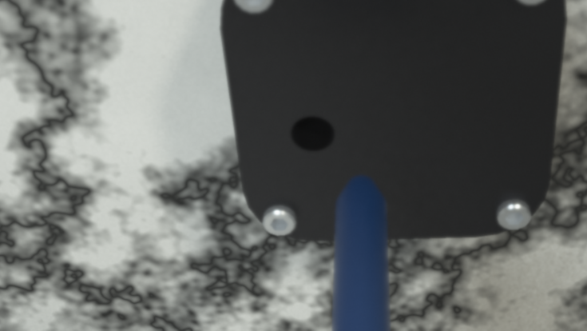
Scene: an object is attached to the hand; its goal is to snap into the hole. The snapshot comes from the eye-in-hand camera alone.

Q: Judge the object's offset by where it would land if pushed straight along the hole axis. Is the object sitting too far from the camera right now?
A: No

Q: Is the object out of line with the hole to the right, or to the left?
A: right

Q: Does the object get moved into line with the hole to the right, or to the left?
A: left

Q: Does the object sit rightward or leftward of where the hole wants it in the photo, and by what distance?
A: Rightward, 7.1 mm
